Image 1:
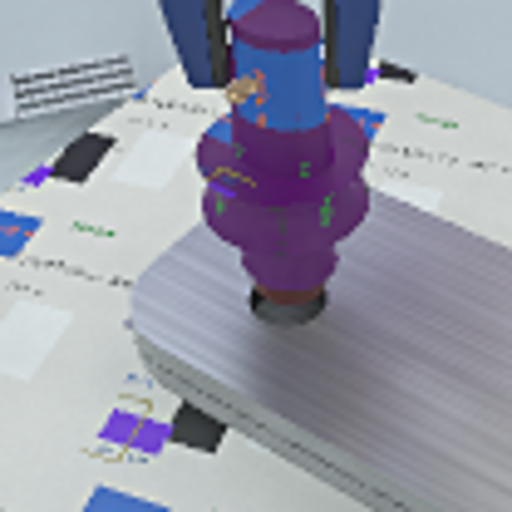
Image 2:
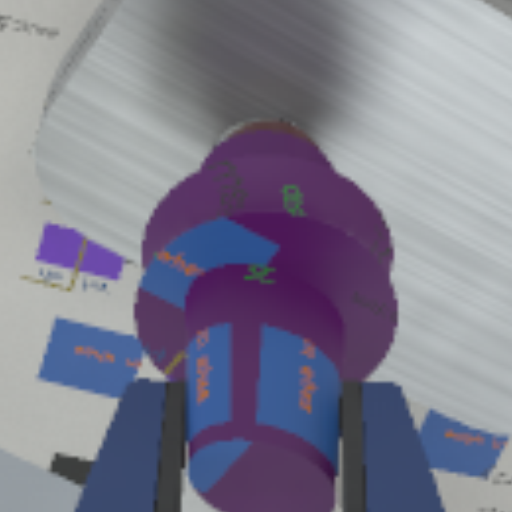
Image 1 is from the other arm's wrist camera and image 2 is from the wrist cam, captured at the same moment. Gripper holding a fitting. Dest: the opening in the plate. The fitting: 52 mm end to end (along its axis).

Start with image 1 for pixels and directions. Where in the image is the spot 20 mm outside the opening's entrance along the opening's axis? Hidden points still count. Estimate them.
[281, 207]

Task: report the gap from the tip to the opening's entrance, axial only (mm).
1.9 mm

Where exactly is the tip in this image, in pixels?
[291, 281]

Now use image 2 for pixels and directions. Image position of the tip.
[269, 160]

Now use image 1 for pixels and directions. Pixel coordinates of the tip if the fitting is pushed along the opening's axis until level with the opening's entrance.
[292, 289]

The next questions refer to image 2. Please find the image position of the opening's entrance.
[264, 165]

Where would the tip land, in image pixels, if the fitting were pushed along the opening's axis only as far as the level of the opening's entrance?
[269, 151]

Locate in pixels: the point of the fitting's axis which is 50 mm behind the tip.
[262, 472]

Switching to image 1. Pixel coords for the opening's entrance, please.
[288, 298]

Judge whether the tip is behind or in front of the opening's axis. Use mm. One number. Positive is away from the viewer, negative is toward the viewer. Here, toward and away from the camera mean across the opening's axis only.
1.9
